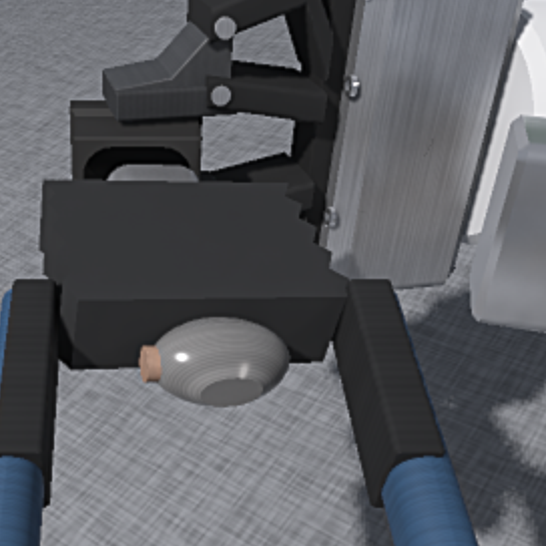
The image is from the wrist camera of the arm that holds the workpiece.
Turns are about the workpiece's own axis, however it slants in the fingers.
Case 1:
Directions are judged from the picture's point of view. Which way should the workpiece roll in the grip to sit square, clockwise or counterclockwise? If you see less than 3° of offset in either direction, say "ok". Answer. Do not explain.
Counterclockwise
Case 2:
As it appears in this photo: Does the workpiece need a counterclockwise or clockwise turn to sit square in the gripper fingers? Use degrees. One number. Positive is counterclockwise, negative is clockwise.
+6.4
